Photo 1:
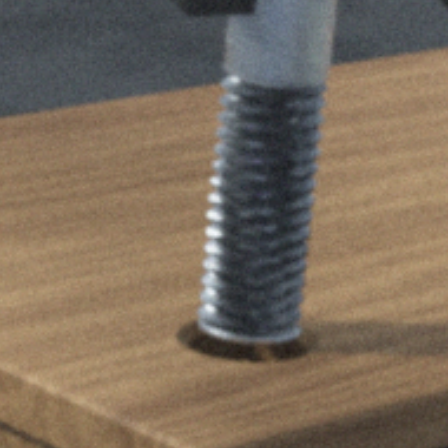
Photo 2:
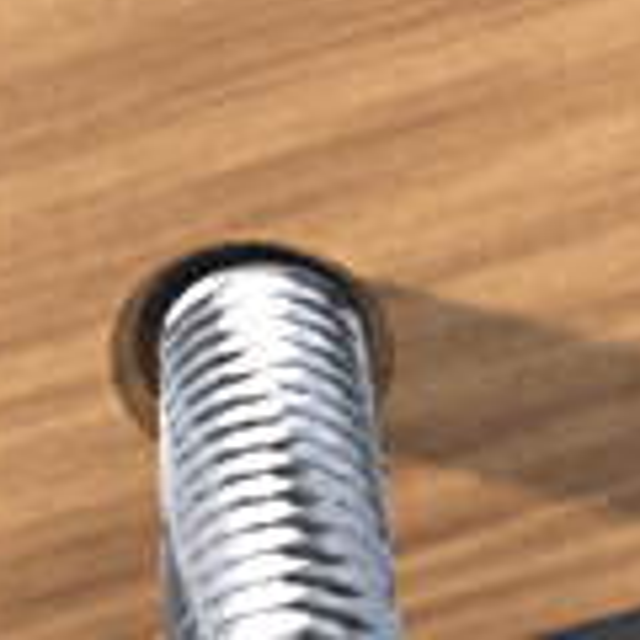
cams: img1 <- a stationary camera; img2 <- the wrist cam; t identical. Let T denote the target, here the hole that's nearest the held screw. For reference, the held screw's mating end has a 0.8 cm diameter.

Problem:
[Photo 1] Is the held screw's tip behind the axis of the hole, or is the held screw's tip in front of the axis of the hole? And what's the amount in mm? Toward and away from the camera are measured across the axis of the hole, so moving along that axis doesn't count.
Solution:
Behind, 1 mm
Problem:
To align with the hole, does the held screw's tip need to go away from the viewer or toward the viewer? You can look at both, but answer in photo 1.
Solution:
Toward
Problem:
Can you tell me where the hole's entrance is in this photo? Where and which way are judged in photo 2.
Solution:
x=252, y=357
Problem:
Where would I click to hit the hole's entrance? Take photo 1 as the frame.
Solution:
x=248, y=338
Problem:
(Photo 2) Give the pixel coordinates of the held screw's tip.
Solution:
x=260, y=343
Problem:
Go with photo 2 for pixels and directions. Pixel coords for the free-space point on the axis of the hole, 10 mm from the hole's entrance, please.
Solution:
x=250, y=547
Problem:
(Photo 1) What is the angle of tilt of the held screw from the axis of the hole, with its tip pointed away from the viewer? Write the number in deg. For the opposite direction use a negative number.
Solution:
-1
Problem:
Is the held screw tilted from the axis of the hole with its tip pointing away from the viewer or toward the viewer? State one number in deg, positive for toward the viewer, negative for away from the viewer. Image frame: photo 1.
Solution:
1
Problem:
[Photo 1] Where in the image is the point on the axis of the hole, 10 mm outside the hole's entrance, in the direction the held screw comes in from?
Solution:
x=255, y=213
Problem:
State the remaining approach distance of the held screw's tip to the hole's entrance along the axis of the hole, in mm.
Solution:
0 mm
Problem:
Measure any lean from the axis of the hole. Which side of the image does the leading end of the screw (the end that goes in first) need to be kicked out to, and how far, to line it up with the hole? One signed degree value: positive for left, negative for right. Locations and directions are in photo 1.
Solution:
-3°
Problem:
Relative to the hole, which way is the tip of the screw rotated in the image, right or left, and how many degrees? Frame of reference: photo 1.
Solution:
Left, 3 degrees
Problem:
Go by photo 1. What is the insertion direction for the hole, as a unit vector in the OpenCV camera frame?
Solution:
[-0.10, 0.94, 0.31]
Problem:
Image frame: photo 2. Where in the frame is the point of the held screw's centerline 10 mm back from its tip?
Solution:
x=274, y=533
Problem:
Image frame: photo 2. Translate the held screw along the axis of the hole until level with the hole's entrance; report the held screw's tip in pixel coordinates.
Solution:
x=260, y=337
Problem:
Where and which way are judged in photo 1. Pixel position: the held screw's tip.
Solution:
x=248, y=330
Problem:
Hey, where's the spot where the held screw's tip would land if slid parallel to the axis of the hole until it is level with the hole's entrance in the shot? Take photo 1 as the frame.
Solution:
x=248, y=334
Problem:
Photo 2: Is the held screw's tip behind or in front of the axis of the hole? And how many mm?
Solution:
In front, 1 mm
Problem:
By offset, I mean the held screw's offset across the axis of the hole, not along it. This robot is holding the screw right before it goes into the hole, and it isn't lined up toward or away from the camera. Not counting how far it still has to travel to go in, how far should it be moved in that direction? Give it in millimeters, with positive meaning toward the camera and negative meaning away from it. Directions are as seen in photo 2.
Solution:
-1 mm
